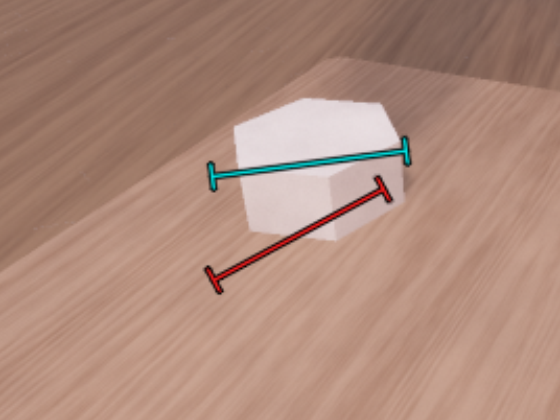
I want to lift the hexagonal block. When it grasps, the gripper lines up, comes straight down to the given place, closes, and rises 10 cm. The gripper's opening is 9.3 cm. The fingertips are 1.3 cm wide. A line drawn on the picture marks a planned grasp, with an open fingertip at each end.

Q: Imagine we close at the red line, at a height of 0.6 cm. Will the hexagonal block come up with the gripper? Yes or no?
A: No
